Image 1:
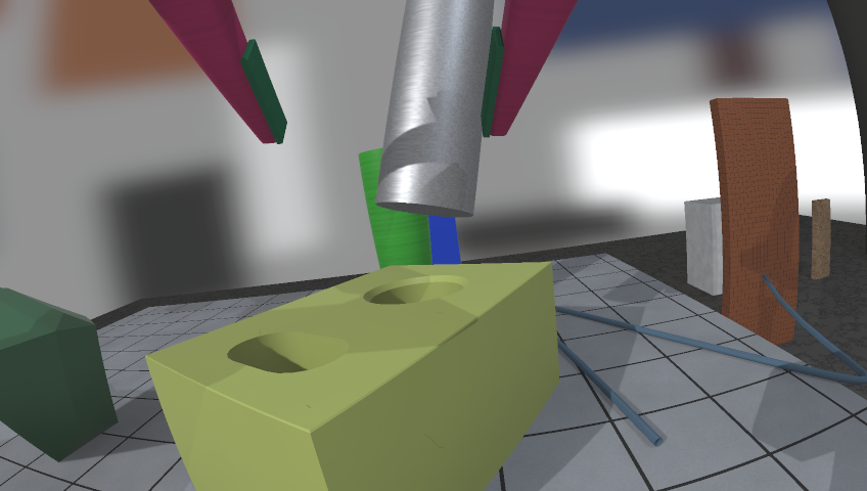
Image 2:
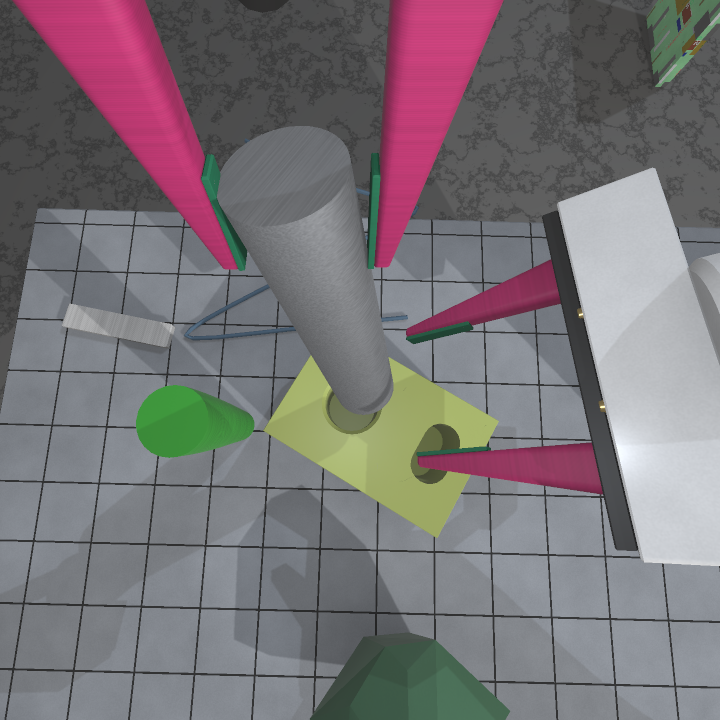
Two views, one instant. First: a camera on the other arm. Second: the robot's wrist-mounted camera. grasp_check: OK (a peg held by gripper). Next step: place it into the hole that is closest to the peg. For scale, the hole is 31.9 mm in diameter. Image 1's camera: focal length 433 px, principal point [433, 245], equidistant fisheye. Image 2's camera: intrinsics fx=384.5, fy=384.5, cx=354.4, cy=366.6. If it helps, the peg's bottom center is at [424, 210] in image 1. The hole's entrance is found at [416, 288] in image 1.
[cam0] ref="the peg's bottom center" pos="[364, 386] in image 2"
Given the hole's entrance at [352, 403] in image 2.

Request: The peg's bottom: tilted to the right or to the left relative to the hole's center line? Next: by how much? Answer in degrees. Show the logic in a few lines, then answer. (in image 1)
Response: Bottom at [424, 210]
50 mm back along its center line: [442, 63]
If it were straight, that would be at [402, 54]
The difference has a component of 40.1 px to the right
At about 3.08 px/mm, that's 40.1 / 3.08 = 13.0 mm
Its upper end leans asin(13.0 / 50) = 15° that way, so its bottom points to the left
Final answer: 15 degrees left
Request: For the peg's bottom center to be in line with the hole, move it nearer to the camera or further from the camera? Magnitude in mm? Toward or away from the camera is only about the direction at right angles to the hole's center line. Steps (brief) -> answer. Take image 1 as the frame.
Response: Bottom at [424, 210], hole at [416, 288]
Gap along the axis ≈ 25.8 mm
Pushed straight in, it lands at [435, 290]
Its miss has a component of 5.0 px nearer to the camera
Scale that way ≈ 0.71 px/mm
Offset = 5.0 / 0.71 = 7.0 mm
Final answer: 7.0 mm further
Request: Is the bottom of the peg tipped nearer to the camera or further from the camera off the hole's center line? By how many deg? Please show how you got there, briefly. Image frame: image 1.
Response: If it were straight, the peg would be seen about 87° from end-on
It's seen about 96° from end-on
Its upper end leans 96 - 87 = 9° further from the camera, so its bottom points nearer to the camera
Final answer: 9 degrees nearer
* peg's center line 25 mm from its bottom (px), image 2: [357, 367]
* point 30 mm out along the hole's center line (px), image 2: [352, 399]
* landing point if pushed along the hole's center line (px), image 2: [363, 391]
